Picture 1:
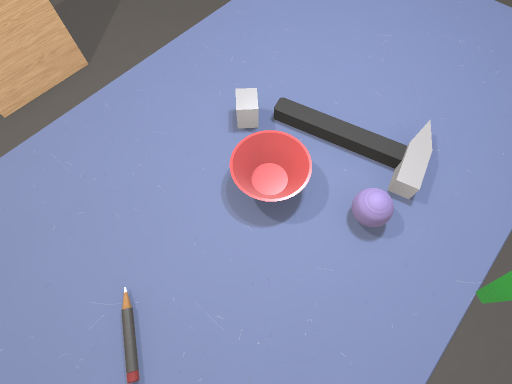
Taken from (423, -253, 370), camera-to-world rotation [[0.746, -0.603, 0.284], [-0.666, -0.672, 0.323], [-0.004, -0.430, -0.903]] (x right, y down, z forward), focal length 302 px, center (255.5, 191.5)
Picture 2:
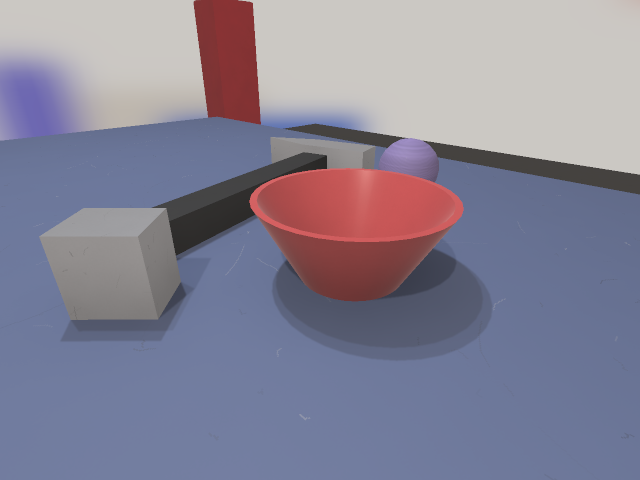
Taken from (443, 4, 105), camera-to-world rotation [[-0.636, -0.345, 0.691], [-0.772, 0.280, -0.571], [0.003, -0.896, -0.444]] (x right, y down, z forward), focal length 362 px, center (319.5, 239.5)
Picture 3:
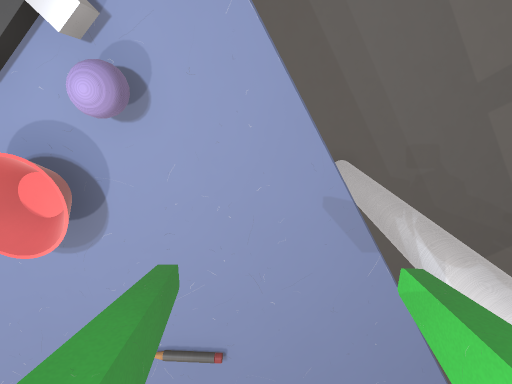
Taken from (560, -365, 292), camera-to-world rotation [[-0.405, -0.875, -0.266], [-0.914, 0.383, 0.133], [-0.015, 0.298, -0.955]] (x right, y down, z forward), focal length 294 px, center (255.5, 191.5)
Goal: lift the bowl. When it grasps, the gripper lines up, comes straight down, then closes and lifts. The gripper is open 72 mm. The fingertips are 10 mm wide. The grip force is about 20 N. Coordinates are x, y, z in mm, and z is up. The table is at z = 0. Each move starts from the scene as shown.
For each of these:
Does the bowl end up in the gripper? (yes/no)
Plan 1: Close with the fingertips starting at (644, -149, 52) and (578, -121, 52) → no
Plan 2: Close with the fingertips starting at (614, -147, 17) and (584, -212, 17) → no
